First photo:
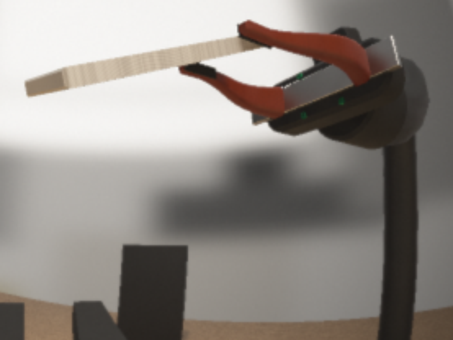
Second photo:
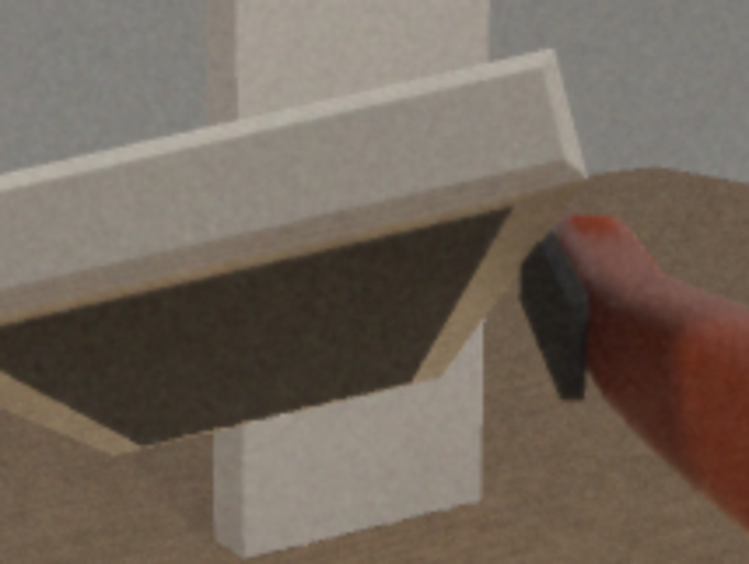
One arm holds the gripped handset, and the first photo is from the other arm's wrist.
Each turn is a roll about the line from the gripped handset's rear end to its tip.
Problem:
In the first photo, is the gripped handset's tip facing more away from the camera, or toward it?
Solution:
Toward
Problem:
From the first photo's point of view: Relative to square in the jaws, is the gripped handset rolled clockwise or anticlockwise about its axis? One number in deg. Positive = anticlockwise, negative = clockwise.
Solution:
-13
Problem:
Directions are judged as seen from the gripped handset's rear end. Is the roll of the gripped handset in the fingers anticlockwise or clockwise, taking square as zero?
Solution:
Anticlockwise
